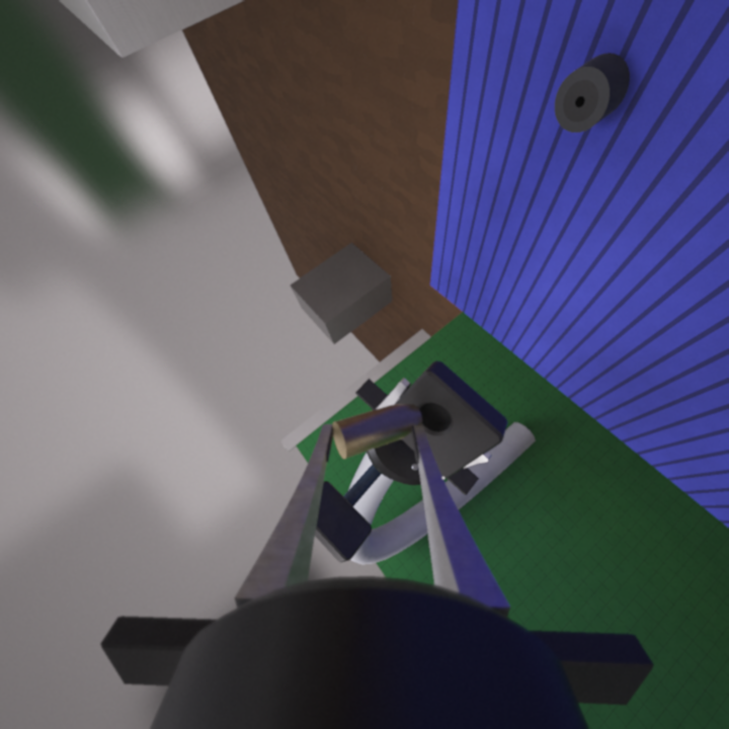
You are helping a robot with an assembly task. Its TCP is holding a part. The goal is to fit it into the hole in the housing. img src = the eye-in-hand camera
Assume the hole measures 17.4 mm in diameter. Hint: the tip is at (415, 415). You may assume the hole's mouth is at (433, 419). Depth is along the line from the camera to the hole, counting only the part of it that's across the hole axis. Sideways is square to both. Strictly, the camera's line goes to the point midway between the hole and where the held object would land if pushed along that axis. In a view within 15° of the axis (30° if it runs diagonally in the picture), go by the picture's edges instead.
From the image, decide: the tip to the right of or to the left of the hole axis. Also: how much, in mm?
Left, 8.4 mm
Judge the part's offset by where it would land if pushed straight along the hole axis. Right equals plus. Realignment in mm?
8.4 mm
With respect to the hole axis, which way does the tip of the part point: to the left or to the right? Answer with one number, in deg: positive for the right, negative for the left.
30.5
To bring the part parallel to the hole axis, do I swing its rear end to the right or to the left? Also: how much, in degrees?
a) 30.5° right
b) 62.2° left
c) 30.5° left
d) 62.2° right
a
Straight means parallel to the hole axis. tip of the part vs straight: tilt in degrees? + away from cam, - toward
-17.0°
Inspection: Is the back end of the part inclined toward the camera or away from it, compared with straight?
The back end is inclined 17.0° away from the camera.
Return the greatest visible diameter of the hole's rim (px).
35 px
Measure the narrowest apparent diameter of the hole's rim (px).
27 px
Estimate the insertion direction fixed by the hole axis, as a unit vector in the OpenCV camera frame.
[0.50, -0.37, 0.78]
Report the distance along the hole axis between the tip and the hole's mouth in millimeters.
6.4 mm
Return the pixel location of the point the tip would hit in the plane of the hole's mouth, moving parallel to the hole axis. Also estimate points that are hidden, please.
(419, 409)
